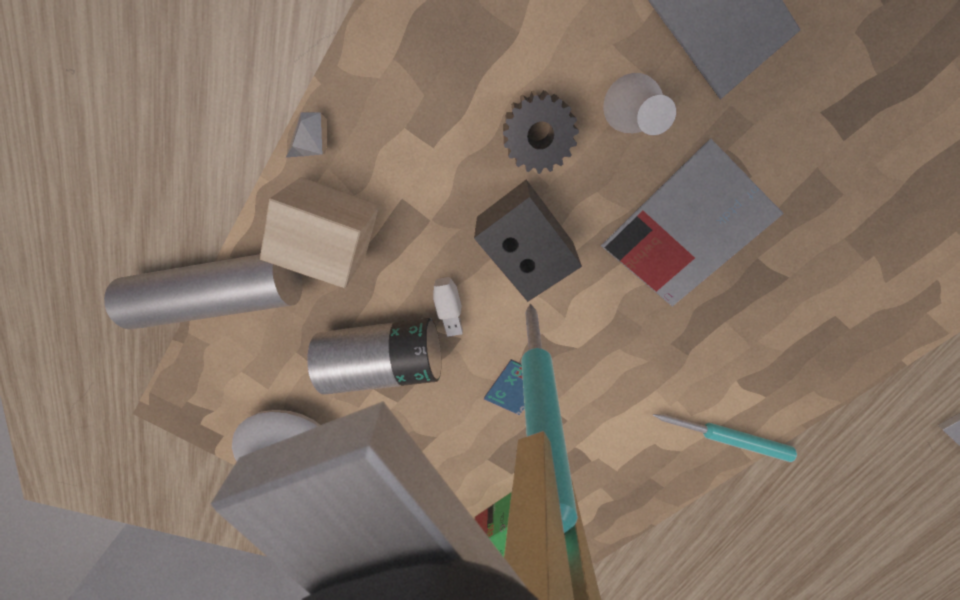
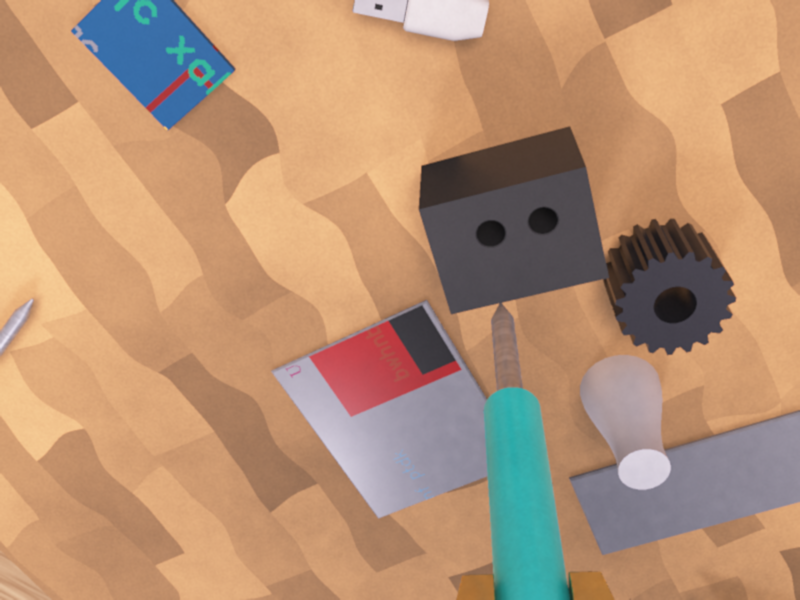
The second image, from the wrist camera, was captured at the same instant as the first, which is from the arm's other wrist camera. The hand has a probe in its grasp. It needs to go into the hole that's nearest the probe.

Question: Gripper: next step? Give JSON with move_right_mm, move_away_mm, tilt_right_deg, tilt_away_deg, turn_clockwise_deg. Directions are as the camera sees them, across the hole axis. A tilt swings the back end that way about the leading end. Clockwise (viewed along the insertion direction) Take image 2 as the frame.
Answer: {"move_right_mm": -0.4, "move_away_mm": 0.5, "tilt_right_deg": 0, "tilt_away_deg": 0, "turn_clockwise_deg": 0}
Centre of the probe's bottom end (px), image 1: (530, 304)
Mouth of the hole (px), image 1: (527, 266)
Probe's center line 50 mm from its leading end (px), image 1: (540, 392)
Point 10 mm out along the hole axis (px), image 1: (528, 276)
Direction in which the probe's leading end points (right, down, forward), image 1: [0.05, -0.49, 0.87]
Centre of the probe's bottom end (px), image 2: (500, 304)
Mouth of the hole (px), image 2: (491, 234)
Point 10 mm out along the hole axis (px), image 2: (493, 253)
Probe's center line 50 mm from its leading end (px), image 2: (518, 469)
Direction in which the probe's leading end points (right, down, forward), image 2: [0.05, -0.49, 0.87]
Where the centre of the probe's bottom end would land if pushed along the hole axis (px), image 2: (492, 232)
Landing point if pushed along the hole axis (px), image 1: (526, 266)
